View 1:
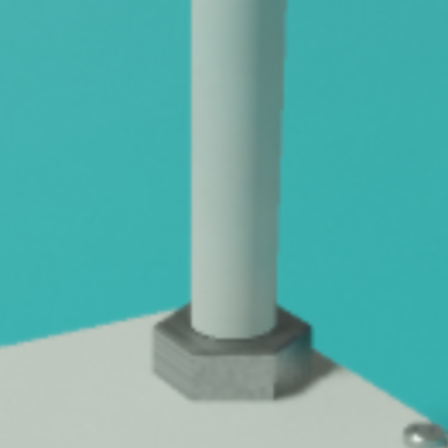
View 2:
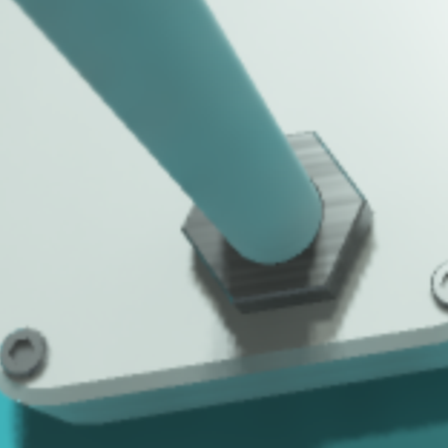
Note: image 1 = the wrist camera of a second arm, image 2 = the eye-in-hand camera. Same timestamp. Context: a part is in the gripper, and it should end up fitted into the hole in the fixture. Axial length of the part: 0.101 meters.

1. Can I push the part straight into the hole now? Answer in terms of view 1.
Yes. It's lined up and straight, so guide it straight in.
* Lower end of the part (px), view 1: [233, 322]
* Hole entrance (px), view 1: [232, 324]
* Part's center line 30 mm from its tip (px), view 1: [238, 63]
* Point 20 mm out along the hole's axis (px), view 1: [235, 156]
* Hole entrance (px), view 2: [273, 214]
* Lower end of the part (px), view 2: [273, 214]
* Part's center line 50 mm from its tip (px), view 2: [166, 67]
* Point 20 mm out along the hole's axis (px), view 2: [238, 165]
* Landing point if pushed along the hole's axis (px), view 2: [273, 215]
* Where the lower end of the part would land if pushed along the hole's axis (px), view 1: [233, 323]
